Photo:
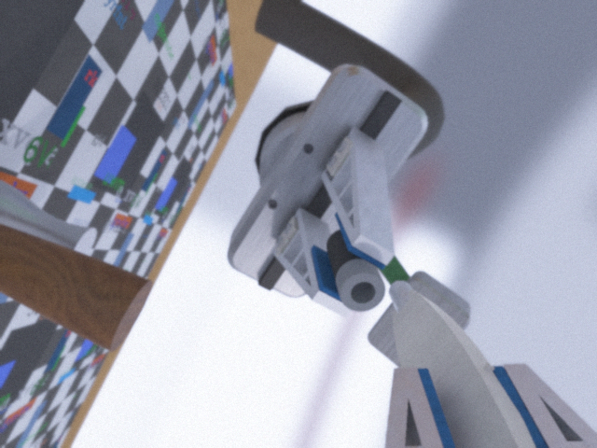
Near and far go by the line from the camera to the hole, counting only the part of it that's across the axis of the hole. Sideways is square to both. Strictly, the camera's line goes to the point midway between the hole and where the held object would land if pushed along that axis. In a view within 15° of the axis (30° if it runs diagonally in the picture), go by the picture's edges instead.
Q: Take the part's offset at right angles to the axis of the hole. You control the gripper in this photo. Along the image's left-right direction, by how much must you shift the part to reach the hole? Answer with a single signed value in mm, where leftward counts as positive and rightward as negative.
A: +10.4 mm
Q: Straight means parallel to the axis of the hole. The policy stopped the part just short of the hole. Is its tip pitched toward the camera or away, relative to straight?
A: Its tip is pitched away from the camera.
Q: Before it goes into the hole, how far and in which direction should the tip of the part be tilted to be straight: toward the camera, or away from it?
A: 3.2° toward the camera
